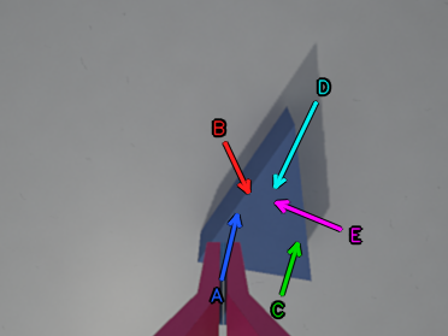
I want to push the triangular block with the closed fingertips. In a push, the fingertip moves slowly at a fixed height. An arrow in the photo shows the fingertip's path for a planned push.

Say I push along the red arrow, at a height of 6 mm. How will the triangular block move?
It slides along with almost no turn.
